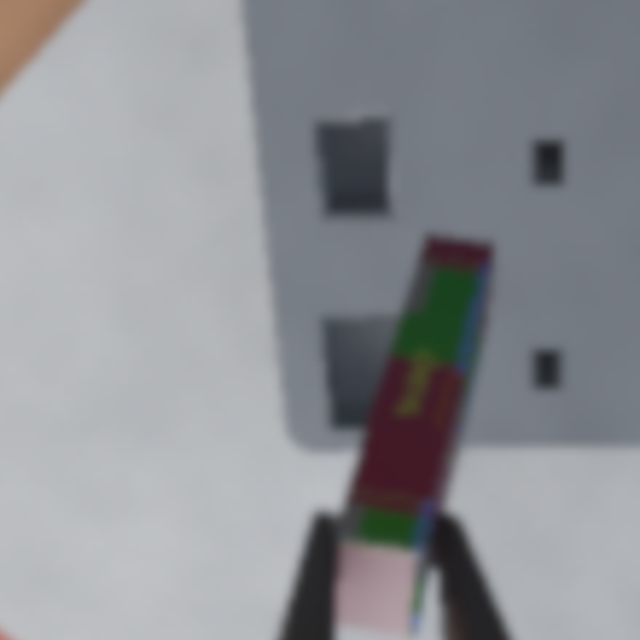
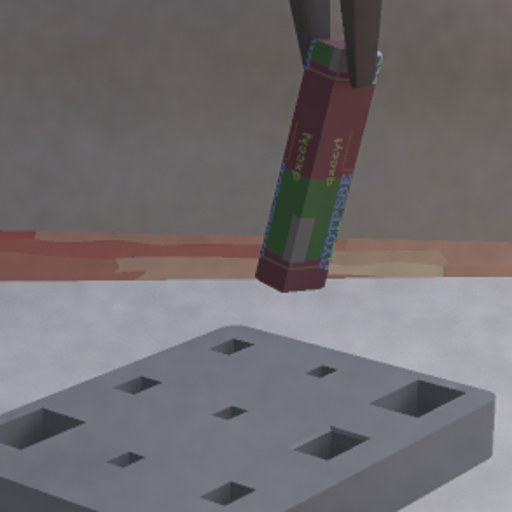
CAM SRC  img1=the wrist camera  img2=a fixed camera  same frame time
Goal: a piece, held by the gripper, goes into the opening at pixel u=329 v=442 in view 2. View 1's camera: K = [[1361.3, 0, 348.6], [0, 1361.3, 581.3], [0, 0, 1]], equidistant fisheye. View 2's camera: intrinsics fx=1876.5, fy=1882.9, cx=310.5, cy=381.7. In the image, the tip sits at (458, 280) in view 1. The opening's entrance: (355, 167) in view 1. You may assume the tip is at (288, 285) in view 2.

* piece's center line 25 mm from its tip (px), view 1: (431, 381)
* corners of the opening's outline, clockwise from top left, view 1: (318, 121), (386, 118), (392, 212), (325, 214)
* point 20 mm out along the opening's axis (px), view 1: (349, 210)
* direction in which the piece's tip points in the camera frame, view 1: [0.21, -0.72, 0.66]
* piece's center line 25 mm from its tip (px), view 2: (311, 194)
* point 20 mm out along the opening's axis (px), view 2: (330, 371)
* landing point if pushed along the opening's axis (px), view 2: (287, 423)
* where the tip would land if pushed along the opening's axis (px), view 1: (453, 185)

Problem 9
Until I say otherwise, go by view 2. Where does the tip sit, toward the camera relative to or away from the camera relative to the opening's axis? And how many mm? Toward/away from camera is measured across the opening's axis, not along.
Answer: 13.4 mm away

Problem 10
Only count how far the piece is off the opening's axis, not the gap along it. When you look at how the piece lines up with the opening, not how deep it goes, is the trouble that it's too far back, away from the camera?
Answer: Yes

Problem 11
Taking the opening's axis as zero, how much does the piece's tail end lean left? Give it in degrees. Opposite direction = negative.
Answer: -13

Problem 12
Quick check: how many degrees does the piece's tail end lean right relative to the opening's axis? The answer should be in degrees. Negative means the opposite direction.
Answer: +13

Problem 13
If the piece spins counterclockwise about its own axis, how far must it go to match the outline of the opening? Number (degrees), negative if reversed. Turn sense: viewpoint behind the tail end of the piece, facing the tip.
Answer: +6

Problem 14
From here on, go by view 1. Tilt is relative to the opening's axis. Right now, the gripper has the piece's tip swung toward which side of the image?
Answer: Right

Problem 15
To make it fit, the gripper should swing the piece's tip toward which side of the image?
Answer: Left

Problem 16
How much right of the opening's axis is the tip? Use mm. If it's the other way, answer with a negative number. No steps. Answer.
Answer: +17.3

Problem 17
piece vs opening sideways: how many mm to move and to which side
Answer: 17.3 mm, left

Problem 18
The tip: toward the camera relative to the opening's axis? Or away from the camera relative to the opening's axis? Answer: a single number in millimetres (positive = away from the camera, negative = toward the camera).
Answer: +2.6

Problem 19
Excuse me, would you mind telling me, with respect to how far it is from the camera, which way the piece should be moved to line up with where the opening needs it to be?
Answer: Nearer the camera
